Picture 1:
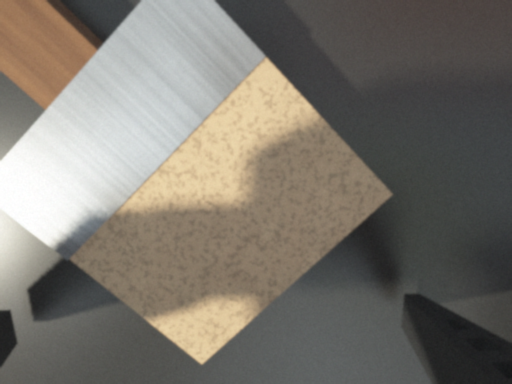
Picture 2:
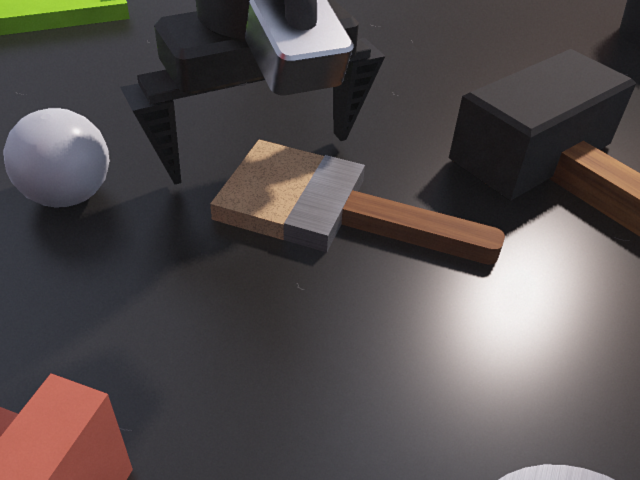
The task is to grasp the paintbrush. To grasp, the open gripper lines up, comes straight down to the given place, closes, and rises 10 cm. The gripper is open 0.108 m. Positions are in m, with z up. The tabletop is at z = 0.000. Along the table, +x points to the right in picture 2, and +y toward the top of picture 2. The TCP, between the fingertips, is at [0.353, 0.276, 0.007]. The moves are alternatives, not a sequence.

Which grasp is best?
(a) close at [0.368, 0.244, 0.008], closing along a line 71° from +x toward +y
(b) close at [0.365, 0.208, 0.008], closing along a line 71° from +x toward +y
(a)

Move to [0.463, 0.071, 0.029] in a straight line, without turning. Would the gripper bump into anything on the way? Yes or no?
No

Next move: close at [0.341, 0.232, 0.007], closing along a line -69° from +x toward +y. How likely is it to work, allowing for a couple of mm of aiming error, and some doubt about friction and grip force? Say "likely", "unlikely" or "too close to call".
unlikely

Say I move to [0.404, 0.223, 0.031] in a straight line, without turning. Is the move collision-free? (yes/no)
yes

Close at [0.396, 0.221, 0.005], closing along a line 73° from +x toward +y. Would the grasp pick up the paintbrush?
Yes

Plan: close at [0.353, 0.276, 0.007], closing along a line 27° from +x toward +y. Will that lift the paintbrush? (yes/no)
no
